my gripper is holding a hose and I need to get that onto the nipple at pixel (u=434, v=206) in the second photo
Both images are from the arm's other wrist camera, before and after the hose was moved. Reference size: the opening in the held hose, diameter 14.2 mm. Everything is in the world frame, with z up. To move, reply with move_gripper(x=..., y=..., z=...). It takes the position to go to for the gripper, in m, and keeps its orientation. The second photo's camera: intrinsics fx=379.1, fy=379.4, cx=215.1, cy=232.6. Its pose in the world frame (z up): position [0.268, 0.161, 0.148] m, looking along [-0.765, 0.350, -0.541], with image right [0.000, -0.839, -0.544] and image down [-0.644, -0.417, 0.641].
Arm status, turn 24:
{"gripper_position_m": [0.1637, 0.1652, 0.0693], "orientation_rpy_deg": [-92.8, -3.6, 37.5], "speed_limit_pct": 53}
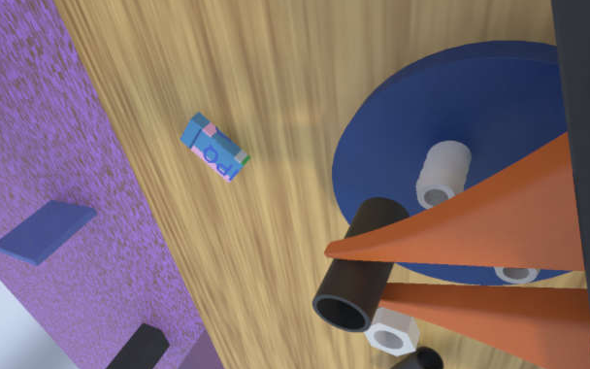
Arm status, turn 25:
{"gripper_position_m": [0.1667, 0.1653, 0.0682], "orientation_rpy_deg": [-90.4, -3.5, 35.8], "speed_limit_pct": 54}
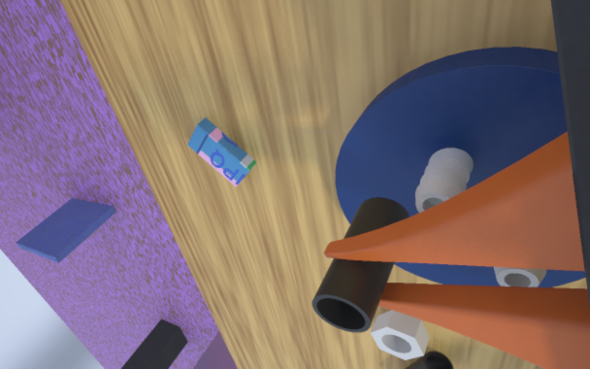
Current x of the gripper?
0.1667 m
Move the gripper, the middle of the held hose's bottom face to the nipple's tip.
move_gripper(x=0.1754, y=0.1529, z=0.0648)
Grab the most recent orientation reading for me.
[-90.4, -3.5, 35.8]
